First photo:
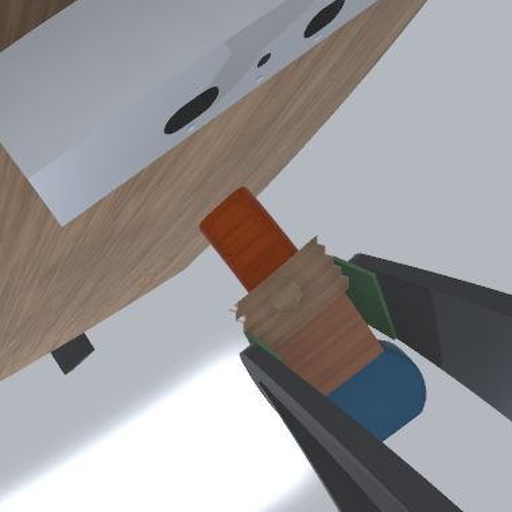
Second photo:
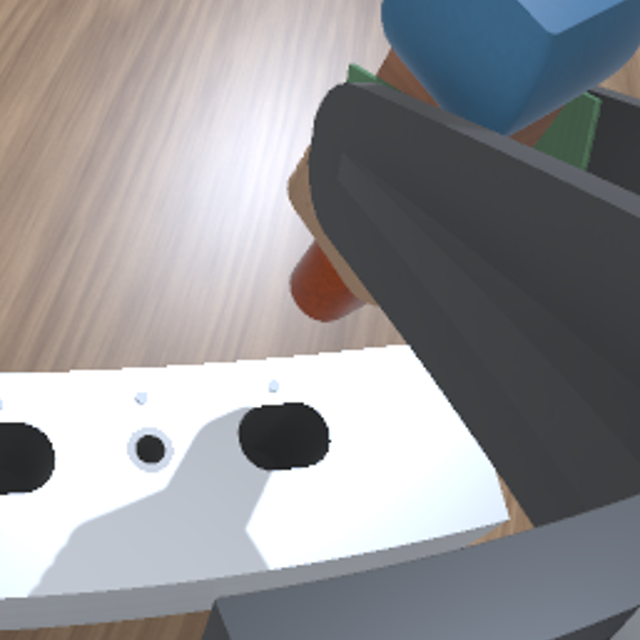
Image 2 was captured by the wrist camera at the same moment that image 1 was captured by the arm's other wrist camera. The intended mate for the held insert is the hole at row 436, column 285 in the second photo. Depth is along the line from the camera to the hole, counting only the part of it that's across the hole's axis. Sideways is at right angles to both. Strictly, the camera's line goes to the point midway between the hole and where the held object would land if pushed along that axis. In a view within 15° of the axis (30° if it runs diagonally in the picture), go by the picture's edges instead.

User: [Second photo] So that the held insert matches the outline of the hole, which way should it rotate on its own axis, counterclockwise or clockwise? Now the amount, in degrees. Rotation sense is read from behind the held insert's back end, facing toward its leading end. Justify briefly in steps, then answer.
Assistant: Across its leading end, its midline runs from [314, 258] to [350, 312]
Matched to the hole, that would run from [323, 256] to [340, 315]
So it's rolled about 20° counterclockwise
Final answer: 20° clockwise
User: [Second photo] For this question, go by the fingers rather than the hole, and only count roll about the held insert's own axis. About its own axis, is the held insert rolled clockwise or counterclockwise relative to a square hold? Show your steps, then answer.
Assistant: Across its leading end, its midline runs from [314, 258] to [350, 312]
Square in the fingers, that would run from [323, 256] to [340, 315]
So it's rolled about 20° counterclockwise
Final answer: counterclockwise
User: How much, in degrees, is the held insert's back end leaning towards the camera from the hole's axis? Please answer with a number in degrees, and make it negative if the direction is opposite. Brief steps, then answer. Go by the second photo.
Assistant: If it were straight, the held insert would be seen about 42° from end-on
It's seen about 39° from end-on
Its back end leans 42 - 39 = 3° towards the camera, so its leading end points away from the camera
Final answer: +3
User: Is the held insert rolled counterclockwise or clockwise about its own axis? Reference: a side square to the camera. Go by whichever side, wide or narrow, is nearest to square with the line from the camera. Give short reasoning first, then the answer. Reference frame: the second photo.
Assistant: Across its leading end, its midline runs from [314, 258] to [350, 312]
Square to the camera, that would run from [307, 264] to [357, 306]
So it's rolled about 20° clockwise
Final answer: clockwise
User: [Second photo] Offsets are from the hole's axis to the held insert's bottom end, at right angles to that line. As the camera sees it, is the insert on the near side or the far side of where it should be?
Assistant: the far side
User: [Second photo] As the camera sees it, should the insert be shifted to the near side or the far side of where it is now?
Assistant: the near side
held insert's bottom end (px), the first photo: [222, 207]
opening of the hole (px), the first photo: [192, 110]
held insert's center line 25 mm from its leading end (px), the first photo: [291, 296]
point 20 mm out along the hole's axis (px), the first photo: [255, 185]
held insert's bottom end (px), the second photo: [332, 285]
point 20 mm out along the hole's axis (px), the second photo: [345, 374]
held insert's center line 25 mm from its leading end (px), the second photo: [410, 183]
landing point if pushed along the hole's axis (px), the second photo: [286, 344]
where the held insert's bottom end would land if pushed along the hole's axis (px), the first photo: [175, 149]
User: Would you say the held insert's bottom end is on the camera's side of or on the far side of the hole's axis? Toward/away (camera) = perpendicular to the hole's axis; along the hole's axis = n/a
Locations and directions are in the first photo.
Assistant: far side
